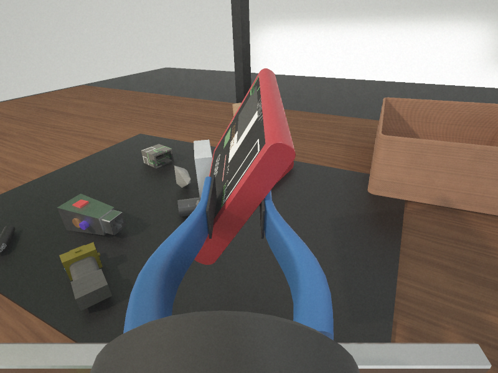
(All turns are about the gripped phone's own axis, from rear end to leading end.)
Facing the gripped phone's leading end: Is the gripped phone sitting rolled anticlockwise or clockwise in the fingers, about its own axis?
anticlockwise
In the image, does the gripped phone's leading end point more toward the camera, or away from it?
away
